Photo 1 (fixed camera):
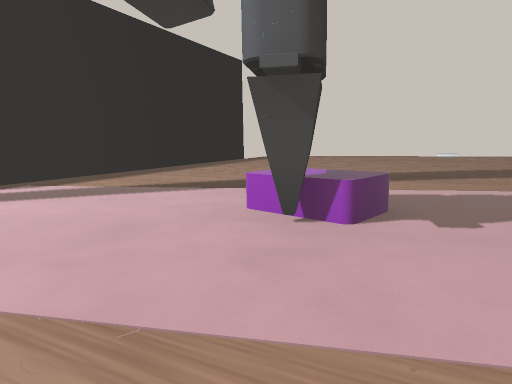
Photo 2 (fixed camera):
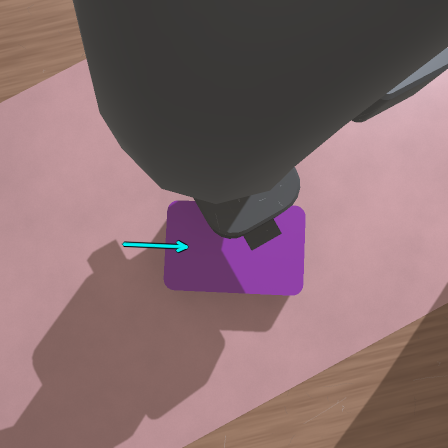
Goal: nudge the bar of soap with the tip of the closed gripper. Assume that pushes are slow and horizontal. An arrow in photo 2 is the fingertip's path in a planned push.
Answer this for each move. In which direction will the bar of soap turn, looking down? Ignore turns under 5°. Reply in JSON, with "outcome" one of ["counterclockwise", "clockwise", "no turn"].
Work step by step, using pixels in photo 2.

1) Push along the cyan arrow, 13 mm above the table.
Center of mass: (234, 247)
Path: (124, 244) to (185, 246)
Looking along the push, its line passes 1 mm right of the center of mass.
That leaves almost no lever to turn it.
Answer: {"outcome": "no turn"}
